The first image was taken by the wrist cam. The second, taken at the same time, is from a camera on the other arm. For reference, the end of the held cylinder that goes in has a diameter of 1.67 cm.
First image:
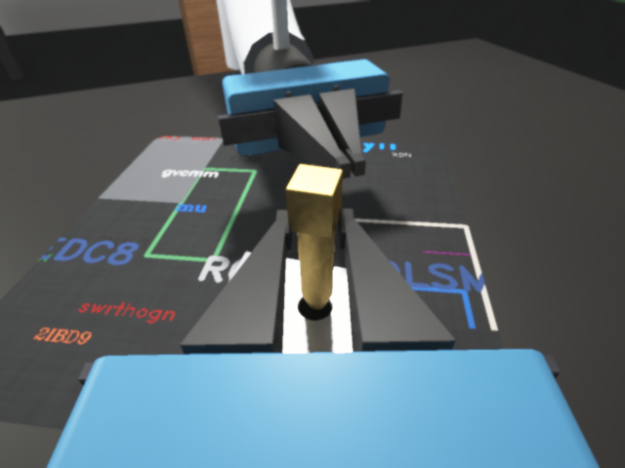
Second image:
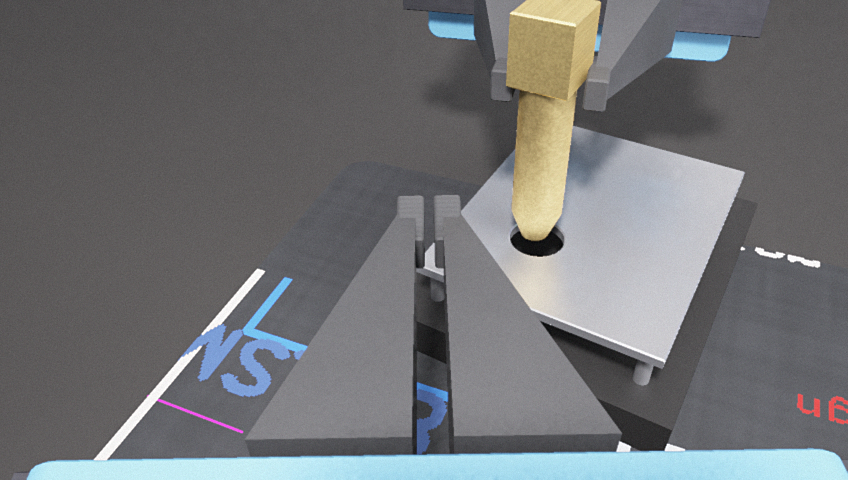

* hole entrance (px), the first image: x=315, y=305
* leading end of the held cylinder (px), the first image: x=317, y=302
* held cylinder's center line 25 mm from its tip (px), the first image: x=316, y=270
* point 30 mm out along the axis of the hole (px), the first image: x=313, y=266
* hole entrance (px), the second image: x=537, y=237
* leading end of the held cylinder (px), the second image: x=534, y=232
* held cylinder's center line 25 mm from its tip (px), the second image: x=540, y=171
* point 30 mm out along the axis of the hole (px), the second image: x=544, y=166
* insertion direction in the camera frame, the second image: [0.03, 0.75, 0.66]
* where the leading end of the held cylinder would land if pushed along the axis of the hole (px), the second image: x=533, y=237
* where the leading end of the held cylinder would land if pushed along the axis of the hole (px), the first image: x=317, y=305

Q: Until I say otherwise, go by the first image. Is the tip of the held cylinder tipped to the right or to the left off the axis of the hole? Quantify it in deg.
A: 0 degrees

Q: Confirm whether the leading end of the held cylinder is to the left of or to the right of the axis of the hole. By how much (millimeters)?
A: 1 mm right

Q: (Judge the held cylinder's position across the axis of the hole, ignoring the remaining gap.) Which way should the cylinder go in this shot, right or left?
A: It should go left.

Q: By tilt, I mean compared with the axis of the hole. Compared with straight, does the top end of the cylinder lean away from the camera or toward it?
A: toward
